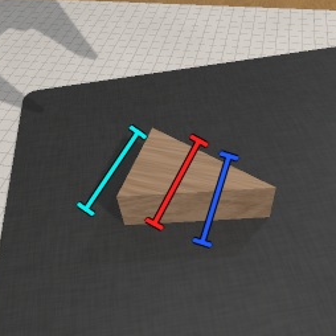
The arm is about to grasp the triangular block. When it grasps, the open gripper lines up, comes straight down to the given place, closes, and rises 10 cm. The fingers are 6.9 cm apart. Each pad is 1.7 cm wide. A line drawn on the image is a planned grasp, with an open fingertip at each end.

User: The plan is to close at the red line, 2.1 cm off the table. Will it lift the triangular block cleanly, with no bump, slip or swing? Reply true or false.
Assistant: true
